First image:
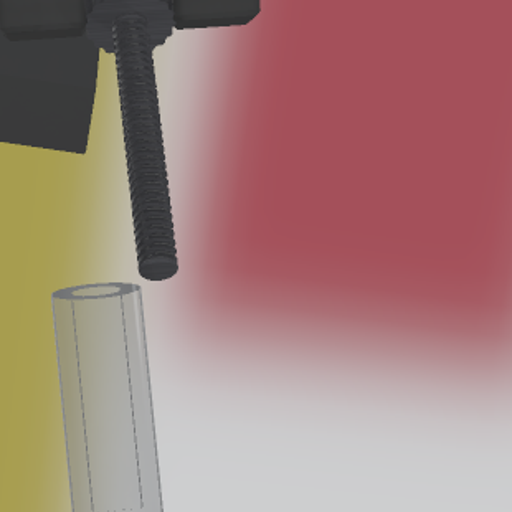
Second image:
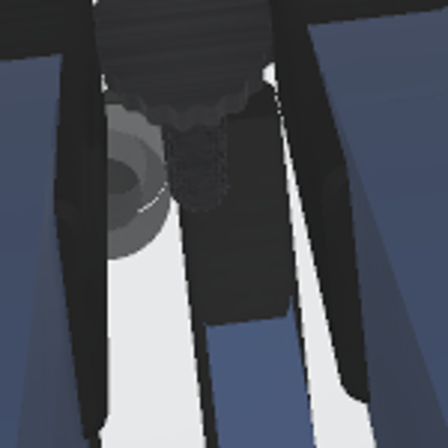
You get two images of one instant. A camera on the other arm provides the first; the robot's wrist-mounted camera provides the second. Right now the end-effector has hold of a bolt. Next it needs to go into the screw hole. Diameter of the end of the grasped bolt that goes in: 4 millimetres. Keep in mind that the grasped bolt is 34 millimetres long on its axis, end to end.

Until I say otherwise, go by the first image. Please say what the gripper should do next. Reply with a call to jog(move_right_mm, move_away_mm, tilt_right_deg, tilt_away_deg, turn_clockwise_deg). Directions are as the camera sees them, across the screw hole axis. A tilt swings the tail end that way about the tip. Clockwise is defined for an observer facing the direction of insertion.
jog(-6.1, -0.3, 0, -21, 0)
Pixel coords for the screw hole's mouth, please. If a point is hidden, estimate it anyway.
(96, 291)
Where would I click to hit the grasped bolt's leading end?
(158, 271)
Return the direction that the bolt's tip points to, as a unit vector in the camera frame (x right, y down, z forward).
[0.12, 0.92, -0.38]
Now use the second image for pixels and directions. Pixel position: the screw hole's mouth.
(106, 194)
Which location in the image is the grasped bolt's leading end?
(198, 183)
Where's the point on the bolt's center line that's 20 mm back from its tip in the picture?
(190, 97)
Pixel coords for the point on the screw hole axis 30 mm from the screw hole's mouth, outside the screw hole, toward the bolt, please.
(90, 260)
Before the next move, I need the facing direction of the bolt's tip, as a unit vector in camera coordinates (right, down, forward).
[-0.02, 0.39, 0.92]
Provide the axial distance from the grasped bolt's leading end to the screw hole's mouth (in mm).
1.4
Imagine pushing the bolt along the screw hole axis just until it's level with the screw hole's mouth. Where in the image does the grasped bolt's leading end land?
(198, 181)
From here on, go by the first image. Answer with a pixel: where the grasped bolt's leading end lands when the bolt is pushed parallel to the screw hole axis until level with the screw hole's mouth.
(160, 286)
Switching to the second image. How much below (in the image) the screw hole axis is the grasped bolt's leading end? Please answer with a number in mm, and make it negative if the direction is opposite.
-0.8
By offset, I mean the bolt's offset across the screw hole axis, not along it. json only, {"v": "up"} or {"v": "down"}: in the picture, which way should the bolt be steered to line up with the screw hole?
{"v": "down"}
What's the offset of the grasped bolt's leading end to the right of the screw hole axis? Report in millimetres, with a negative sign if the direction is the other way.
6.1
